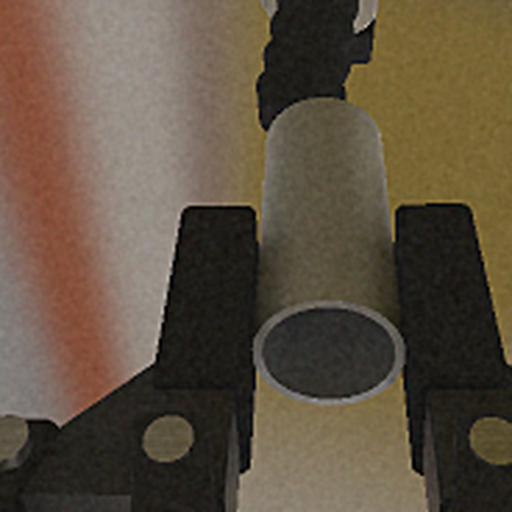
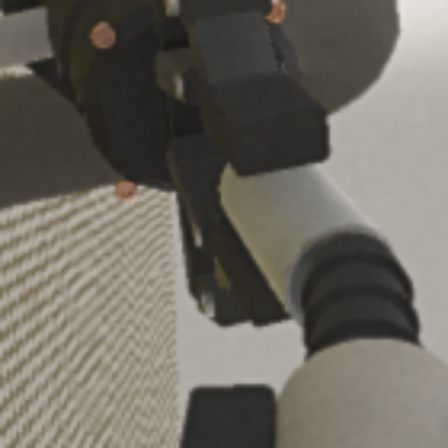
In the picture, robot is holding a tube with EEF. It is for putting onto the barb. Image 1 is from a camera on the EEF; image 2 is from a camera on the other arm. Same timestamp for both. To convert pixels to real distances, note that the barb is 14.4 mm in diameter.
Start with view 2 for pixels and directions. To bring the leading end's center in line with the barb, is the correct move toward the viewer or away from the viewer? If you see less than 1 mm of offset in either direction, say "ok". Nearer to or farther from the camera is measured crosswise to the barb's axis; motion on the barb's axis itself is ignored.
Toward
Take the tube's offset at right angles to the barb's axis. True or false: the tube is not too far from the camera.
False
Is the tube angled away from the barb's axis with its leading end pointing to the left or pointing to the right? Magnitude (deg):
17 degrees right
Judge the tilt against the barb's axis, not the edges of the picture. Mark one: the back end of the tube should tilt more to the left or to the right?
right
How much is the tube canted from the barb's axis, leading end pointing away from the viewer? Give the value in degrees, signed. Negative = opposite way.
-8
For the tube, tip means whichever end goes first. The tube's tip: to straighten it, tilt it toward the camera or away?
Away, by 8°.
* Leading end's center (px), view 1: [323, 143]
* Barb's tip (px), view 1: [295, 123]
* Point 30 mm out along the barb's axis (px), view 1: [261, 313]
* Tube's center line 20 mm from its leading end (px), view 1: [326, 243]
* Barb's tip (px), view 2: [354, 269]
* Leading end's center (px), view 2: [341, 281]
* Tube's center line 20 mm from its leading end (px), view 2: [298, 224]
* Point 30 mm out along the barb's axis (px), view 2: [341, 155]
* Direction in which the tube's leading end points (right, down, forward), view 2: [0.33, 0.27, -0.90]
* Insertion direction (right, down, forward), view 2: [0.05, 0.44, -0.90]
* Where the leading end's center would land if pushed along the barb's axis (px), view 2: [343, 300]
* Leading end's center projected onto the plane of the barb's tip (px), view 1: [327, 120]
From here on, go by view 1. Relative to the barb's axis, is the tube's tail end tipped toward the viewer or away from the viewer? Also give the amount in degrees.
18 degrees toward
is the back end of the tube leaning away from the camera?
no
